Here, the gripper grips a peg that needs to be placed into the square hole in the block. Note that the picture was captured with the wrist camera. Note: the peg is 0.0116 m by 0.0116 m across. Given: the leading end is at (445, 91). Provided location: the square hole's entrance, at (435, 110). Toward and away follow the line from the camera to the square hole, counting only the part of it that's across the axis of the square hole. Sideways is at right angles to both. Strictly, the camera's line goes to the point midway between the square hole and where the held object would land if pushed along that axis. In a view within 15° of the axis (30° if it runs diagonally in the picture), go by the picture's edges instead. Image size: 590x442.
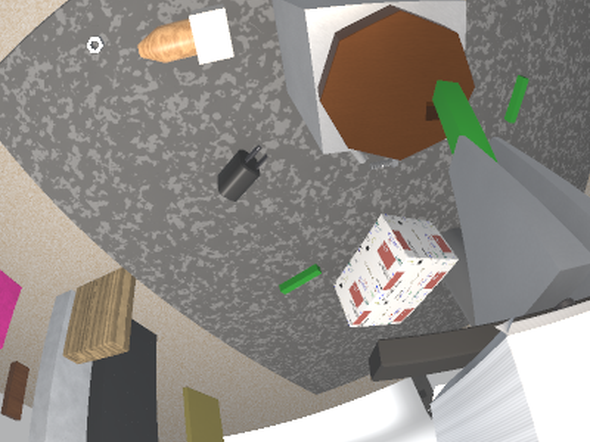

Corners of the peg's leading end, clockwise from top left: (437, 80), (458, 82), (452, 101), (432, 99)
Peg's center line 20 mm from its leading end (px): (455, 113)
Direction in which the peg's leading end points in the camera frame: [0.12, -0.68, 0.72]
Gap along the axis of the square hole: 9.8 mm
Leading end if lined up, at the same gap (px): (442, 119)
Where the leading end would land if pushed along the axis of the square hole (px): (438, 83)
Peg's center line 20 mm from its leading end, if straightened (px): (461, 108)

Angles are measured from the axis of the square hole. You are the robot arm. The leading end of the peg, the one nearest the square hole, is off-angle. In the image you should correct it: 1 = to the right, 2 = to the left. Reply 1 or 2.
2

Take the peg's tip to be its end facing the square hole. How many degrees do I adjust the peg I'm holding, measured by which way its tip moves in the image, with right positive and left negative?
-10.6°

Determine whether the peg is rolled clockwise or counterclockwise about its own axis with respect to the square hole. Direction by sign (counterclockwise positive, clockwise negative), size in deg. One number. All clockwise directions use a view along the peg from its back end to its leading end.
-8.3

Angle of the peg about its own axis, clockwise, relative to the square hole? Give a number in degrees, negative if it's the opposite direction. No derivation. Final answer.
8.3

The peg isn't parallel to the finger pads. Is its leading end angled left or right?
Right

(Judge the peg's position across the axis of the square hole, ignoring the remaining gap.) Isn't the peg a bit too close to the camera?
Yes
